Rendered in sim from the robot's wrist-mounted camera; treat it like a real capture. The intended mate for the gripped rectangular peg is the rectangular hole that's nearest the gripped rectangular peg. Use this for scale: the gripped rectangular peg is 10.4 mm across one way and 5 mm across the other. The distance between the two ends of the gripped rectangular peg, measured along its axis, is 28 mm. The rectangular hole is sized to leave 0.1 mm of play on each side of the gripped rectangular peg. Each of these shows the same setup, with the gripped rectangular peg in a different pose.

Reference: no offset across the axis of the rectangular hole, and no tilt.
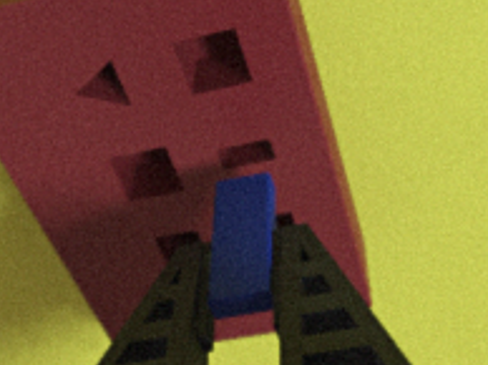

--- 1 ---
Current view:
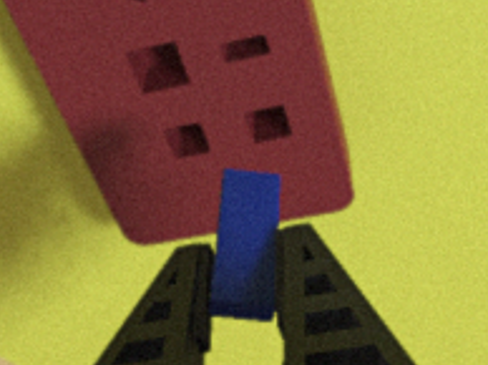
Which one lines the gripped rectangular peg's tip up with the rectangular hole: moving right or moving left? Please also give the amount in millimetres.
Left, 2 mm

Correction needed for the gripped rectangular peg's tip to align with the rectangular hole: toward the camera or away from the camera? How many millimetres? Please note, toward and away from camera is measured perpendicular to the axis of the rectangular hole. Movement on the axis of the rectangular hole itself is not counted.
0 mm

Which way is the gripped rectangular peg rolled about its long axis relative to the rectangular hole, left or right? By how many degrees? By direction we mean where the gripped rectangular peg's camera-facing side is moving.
Right, 21 degrees
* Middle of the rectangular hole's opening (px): (244, 49)
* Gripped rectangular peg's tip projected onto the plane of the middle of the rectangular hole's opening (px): (252, 50)
